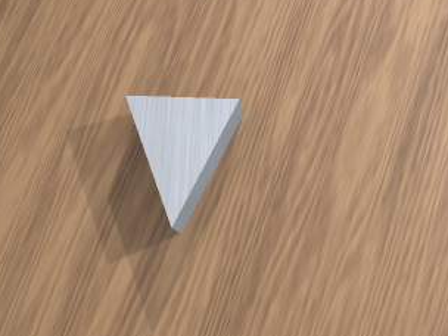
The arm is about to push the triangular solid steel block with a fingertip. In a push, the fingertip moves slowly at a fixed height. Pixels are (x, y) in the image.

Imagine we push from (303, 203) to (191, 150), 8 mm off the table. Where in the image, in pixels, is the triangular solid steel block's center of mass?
(183, 145)

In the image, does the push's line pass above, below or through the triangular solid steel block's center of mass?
Through it

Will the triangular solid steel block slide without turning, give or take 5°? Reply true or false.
true
